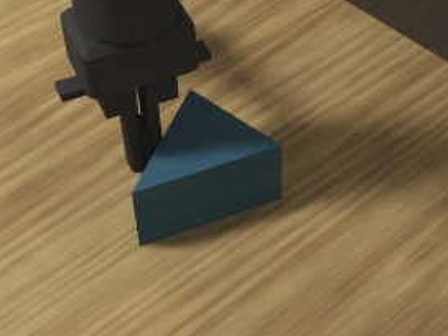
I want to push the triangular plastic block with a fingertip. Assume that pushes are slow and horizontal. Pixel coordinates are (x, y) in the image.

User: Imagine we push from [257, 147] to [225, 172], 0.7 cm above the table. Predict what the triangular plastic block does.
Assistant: It slides along with almost no turn.
